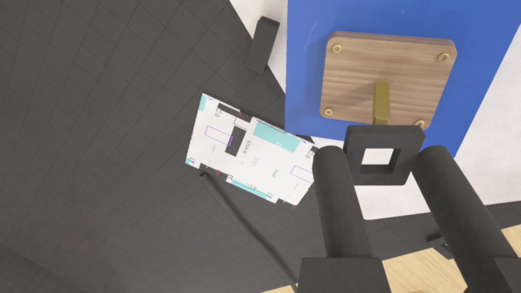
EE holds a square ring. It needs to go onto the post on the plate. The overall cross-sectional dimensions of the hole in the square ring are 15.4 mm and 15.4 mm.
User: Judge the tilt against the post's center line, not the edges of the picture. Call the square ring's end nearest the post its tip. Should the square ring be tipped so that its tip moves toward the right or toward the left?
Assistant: Its tip should move toward the right.
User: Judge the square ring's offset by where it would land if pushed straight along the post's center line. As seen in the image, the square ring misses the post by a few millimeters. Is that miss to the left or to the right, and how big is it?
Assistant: To the left, 1.9 mm
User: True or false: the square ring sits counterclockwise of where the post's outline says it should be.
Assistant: False.
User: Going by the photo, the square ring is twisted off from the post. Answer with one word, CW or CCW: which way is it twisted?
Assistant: CW
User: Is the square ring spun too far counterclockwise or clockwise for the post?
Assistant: Clockwise
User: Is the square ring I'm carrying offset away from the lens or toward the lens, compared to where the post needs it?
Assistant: It's offset away from the lens.
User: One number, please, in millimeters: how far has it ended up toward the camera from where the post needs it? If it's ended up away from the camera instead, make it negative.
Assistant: -9.6 mm
